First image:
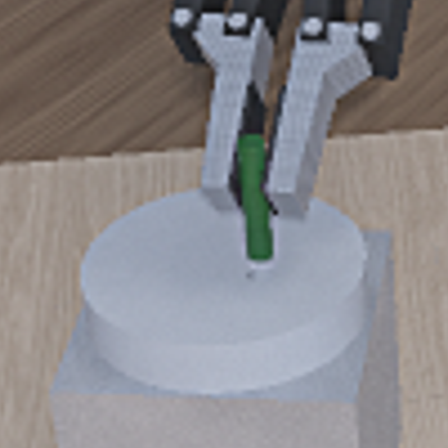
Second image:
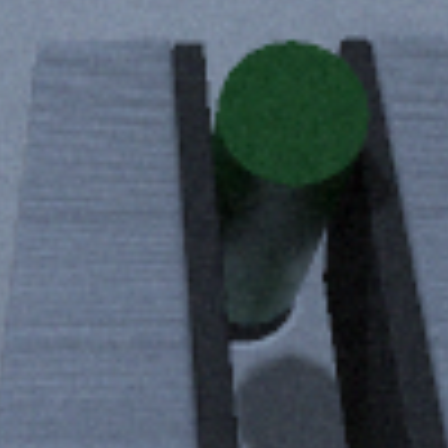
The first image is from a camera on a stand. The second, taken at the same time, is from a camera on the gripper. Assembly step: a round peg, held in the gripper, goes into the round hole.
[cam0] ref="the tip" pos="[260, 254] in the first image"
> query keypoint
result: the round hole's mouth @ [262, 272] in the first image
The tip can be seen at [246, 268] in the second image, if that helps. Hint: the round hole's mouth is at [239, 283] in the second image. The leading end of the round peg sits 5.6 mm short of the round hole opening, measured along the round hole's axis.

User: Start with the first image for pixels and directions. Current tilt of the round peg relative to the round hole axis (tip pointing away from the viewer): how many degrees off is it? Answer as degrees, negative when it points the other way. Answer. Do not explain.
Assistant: 0
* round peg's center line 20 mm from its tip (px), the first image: [254, 189]
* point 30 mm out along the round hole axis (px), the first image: [253, 174]
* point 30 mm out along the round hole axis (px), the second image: [275, 161]
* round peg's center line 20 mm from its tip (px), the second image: [270, 187]
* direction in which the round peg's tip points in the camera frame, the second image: [0.06, 0.30, 0.95]
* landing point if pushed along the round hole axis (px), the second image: [241, 286]
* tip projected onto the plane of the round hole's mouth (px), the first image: [262, 272]
